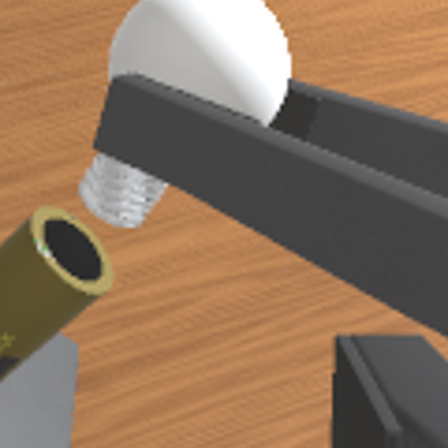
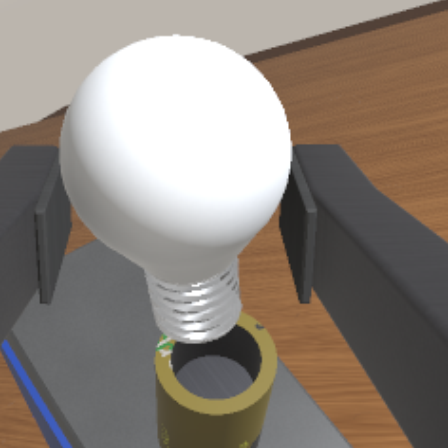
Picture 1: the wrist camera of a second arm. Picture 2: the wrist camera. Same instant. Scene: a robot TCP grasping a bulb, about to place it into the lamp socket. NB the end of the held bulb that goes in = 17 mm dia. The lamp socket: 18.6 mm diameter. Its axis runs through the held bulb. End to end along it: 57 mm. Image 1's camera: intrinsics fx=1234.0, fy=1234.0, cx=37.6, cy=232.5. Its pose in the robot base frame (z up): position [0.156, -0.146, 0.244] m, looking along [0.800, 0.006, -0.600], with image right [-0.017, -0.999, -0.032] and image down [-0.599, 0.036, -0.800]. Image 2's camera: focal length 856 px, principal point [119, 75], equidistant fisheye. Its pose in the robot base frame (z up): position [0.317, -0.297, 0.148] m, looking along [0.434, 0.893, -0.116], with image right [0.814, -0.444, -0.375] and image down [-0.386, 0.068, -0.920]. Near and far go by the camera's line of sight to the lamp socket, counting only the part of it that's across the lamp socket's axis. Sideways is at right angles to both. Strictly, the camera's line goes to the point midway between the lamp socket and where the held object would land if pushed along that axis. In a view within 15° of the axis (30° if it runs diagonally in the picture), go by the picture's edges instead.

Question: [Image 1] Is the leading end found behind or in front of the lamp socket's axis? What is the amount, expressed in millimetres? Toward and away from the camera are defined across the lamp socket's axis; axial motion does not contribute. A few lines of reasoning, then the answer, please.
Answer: Image 1: leading end at [110, 203], lamp socket at [73, 249]
Image 2: leading end at [197, 311], lamp socket at [216, 358]
Let g be the gap along the axis, d the offset away from image 1's camera, and s the offset downward in image 1
s ≈ -2.1 mm
In image 1 it looks 13.0 mm out along the axis: 0.86 g + 0.5 d = 13.0
In image 2 it looks -4.4 mm across the axis (right is positive): 0.96 d + 0.27 s = -4.4
Solving: g = 17.4 mm, d = -4.0 mm
Answer: in front, 4.0 mm

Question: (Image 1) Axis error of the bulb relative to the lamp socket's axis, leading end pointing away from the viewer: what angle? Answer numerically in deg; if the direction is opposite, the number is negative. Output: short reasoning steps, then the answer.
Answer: If it were straight, the bulb would be seen about 63° from end-on
It's seen about 59° from end-on
Its back end leans 63 - 59 = 4° toward the viewer, so its leading end points away from the viewer
Answer: 4

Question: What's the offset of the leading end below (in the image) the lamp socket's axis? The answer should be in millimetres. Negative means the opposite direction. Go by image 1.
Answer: -2.1

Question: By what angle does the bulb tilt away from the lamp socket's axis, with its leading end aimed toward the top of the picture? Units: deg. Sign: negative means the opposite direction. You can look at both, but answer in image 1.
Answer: -13
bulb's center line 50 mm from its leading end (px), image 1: [226, 24]
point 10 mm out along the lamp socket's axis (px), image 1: [101, 224]
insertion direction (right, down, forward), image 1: [-0.63, 0.58, 0.51]
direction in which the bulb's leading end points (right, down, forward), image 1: [-0.44, 0.71, 0.56]
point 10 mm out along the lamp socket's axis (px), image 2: [218, 336]
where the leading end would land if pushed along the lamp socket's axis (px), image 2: [195, 352]
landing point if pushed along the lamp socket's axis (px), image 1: [60, 248]

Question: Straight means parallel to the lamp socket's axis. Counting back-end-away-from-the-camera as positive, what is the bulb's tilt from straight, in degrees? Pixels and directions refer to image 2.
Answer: 11 degrees

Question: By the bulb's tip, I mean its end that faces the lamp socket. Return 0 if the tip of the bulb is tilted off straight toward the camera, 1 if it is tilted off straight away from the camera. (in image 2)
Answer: 0
